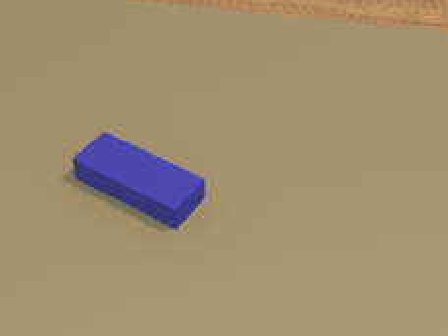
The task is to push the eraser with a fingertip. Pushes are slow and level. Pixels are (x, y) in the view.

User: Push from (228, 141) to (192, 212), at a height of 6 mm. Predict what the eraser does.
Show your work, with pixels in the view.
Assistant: In the view, it goes mostly down.
The center of mass is at (138, 178).
The push's line passes right of the center of mass.
Pushing down, right of the center of mass, turns it clockwise.
Answer: It slides, and turns clockwise by about 30° (seen from above).
